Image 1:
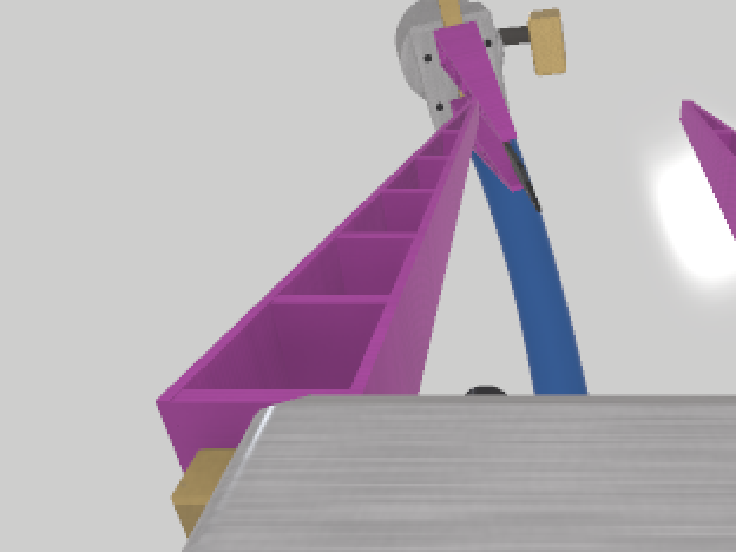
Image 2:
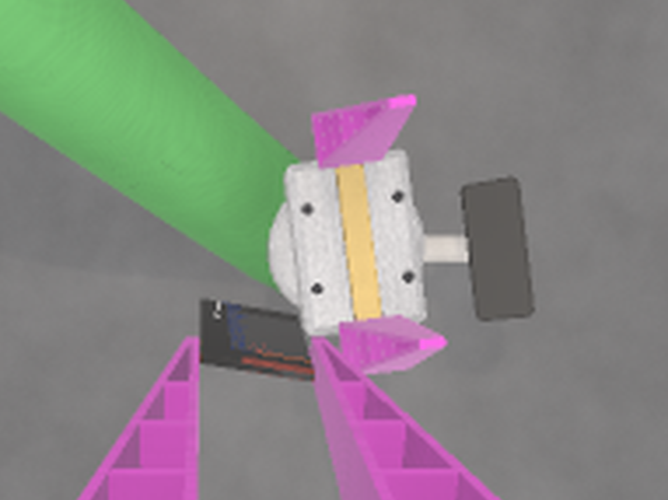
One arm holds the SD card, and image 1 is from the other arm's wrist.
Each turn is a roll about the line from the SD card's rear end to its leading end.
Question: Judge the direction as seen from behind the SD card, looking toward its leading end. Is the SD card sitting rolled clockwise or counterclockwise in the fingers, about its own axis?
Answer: clockwise
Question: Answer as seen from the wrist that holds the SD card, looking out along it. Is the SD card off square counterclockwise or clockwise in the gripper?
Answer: clockwise
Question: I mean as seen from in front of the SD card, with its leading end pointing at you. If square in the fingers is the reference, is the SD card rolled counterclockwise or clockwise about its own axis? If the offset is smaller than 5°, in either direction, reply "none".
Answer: counterclockwise
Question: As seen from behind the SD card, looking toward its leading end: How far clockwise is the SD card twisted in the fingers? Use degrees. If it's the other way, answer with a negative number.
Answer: 10
